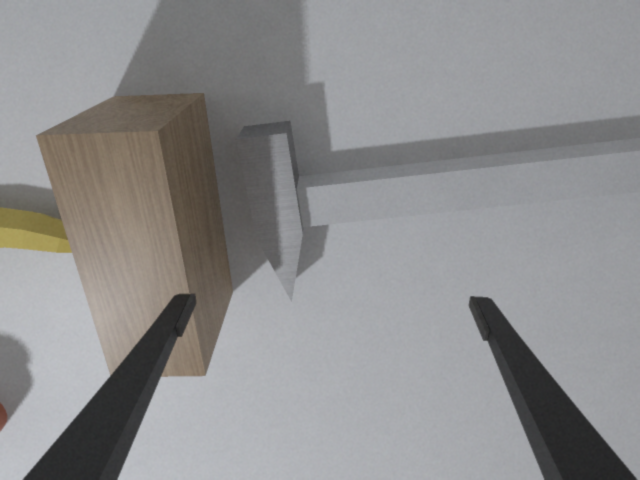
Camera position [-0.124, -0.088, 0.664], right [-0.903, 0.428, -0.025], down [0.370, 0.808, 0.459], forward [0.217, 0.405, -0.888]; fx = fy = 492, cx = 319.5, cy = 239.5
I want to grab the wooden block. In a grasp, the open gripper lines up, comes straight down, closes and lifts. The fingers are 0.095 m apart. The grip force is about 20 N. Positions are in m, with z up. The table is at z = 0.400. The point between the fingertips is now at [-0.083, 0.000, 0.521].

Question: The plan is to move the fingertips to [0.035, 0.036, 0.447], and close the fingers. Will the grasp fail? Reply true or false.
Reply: true
